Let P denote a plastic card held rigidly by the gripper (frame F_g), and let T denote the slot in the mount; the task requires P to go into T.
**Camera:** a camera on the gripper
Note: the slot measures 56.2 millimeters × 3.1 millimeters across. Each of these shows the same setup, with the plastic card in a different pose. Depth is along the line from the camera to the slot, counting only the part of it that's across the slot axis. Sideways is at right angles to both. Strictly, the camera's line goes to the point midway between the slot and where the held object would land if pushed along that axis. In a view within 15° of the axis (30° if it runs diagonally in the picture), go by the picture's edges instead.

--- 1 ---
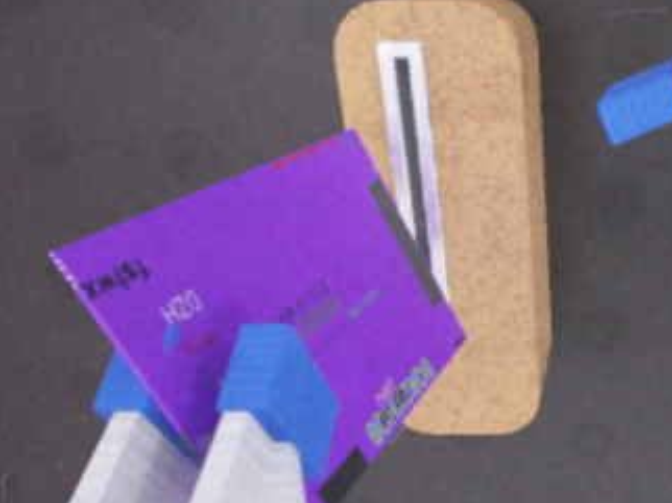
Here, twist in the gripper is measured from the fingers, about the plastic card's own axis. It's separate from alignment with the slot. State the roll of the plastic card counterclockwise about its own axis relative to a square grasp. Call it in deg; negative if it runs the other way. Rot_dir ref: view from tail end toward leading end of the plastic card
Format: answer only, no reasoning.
23.2
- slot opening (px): (415, 186)

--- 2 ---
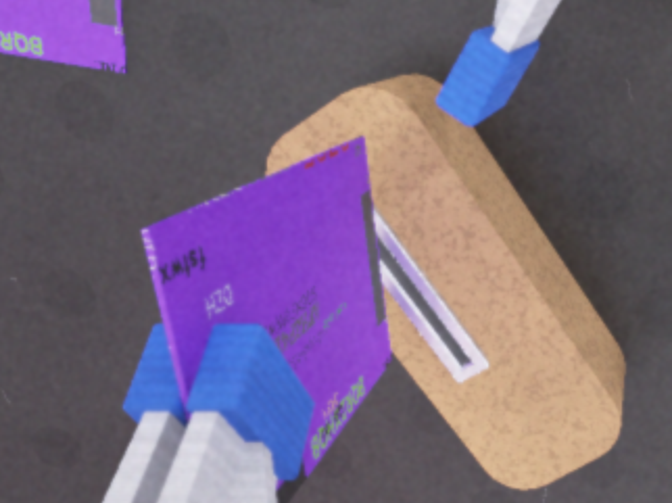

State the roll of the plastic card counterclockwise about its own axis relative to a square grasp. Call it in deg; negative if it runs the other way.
0.0
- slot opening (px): (397, 274)

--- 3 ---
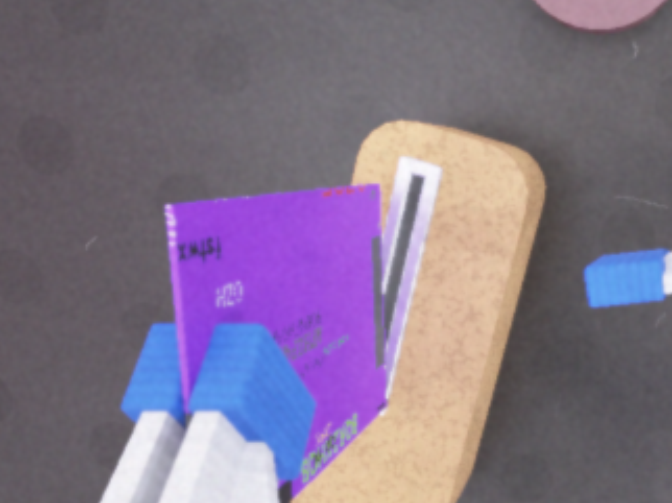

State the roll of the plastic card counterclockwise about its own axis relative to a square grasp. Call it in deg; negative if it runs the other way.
-2.5
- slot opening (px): (391, 290)

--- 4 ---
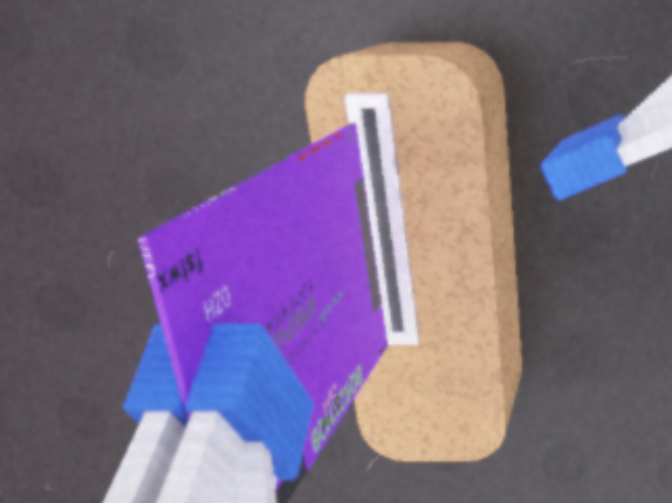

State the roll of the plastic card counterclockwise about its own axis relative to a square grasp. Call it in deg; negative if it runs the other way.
0.0
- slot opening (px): (383, 228)

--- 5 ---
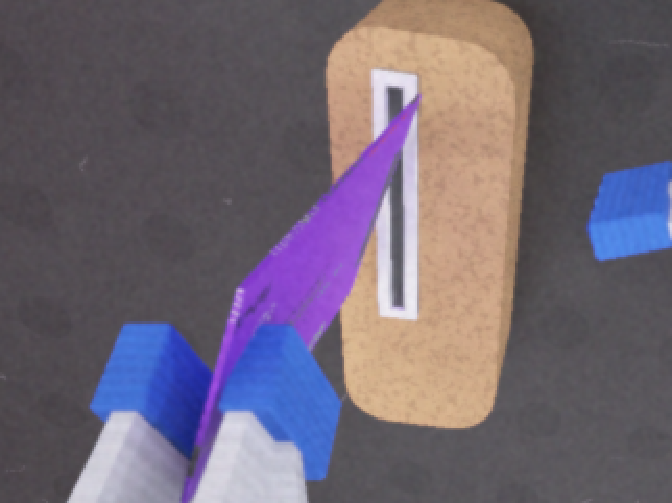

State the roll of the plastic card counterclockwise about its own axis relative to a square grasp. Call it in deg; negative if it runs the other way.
-27.1
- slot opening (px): (395, 207)
